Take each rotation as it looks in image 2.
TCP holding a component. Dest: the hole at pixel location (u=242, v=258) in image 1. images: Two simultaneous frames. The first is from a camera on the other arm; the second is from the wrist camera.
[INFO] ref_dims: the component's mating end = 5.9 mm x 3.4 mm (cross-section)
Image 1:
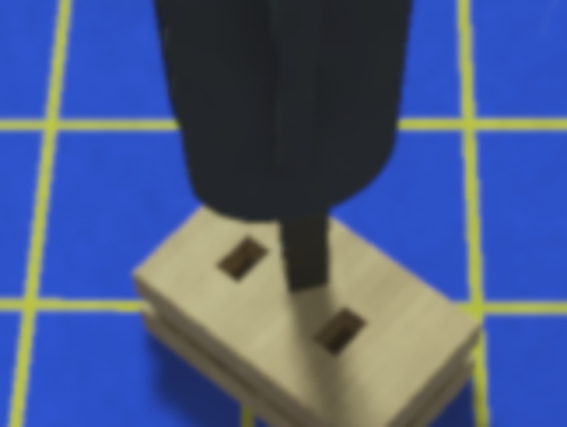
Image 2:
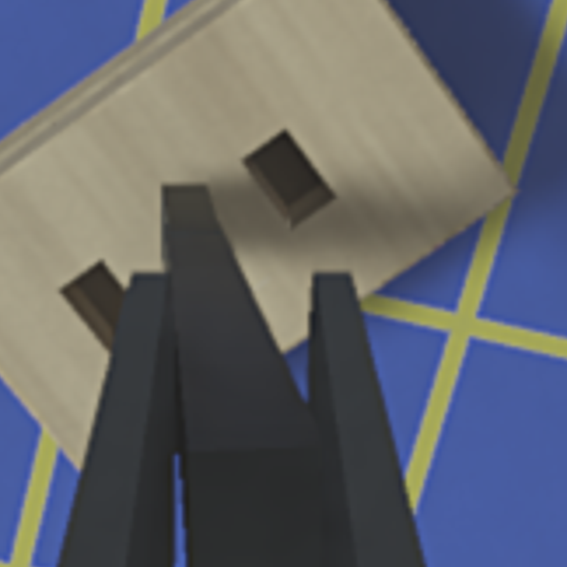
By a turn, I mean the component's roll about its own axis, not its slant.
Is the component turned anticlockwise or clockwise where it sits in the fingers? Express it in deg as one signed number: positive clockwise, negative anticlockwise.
0
